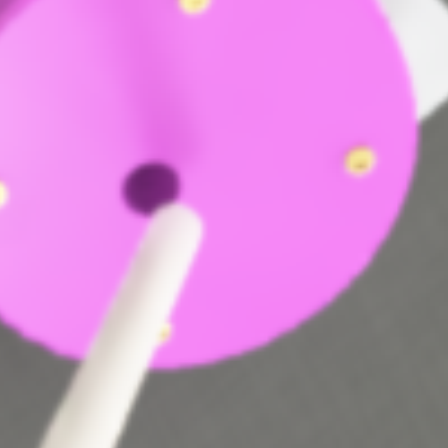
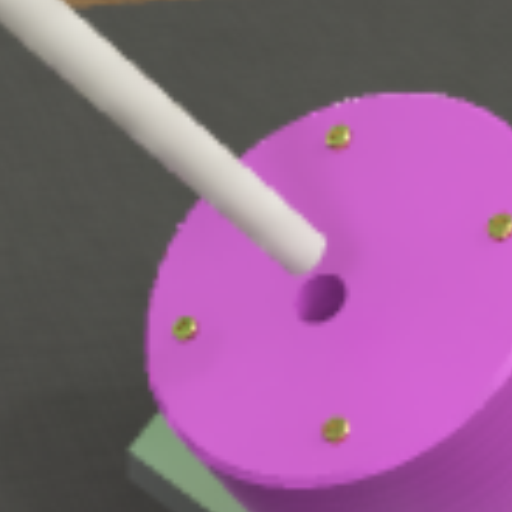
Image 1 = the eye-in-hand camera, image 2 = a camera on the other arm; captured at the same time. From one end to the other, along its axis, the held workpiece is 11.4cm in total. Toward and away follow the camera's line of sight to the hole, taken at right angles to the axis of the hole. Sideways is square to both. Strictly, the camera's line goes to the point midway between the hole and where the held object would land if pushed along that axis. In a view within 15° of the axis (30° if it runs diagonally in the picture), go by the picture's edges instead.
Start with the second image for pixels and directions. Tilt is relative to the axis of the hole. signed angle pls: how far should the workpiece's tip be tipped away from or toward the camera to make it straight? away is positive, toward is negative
+15.0°

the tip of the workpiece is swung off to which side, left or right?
right

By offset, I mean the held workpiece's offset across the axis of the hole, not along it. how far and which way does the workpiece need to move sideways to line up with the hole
2 mm left
